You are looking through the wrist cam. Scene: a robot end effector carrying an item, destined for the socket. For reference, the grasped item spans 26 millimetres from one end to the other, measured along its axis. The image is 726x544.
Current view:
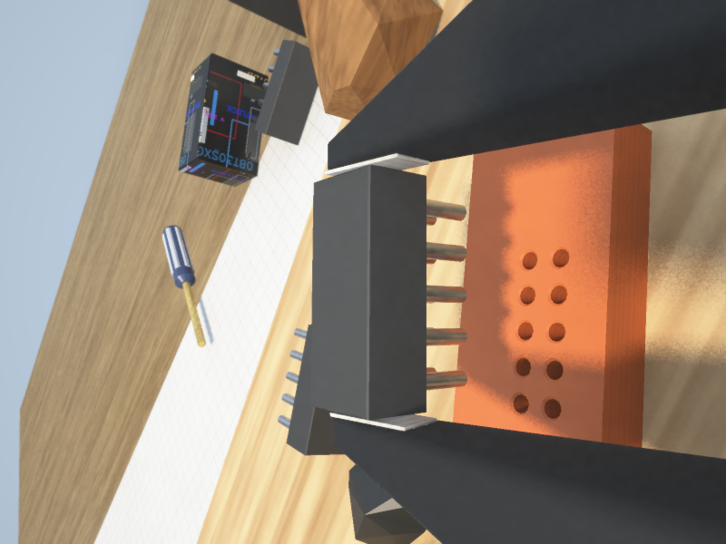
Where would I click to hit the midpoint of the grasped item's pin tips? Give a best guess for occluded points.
(445, 295)
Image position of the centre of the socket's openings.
(539, 331)
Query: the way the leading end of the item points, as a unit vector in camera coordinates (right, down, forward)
[0.79, 0.05, 0.61]
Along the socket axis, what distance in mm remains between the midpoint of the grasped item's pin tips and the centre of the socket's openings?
24.8 mm
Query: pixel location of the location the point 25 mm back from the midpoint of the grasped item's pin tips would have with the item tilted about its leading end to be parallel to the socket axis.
(344, 274)
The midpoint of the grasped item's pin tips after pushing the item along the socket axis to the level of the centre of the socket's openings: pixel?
(523, 311)
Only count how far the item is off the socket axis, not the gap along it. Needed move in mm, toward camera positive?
5.0 mm
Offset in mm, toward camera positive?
-5.0 mm
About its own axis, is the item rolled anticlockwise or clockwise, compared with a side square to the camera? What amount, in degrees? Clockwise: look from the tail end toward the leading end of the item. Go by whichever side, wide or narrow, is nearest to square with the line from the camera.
Anticlockwise, 2.7°
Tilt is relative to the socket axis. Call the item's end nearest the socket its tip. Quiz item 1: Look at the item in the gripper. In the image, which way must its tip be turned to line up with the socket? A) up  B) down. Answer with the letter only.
B
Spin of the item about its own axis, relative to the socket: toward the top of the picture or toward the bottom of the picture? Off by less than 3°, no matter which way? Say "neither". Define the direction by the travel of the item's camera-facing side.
neither
